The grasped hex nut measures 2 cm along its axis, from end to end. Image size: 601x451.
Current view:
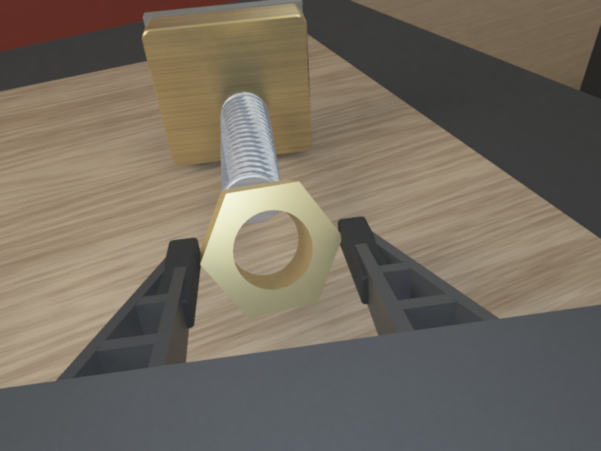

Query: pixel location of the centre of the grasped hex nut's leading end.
(263, 240)

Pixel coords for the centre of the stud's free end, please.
(252, 201)

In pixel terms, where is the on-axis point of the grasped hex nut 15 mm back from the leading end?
(270, 247)

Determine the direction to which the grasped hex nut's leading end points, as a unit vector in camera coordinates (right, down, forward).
[-0.21, -0.12, 0.97]

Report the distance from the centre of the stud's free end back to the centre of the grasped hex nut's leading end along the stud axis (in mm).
23.3 mm

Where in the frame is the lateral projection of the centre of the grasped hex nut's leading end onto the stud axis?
(256, 241)

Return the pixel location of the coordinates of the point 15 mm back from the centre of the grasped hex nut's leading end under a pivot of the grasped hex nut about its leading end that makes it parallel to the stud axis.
(266, 270)

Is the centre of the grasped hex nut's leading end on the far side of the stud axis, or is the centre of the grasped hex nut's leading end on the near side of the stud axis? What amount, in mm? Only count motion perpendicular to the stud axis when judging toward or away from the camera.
Near side, 0.1 mm

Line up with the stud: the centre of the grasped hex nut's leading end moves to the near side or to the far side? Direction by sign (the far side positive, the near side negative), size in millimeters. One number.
0.1

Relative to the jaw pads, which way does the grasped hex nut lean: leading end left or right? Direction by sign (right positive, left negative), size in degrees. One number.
-8

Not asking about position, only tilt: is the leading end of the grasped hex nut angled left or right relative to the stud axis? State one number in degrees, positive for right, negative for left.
-7

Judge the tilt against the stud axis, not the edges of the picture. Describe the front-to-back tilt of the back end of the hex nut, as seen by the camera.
Leaning toward the camera

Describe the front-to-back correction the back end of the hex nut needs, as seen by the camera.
Leaning away from the camera

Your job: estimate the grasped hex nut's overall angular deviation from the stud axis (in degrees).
32°
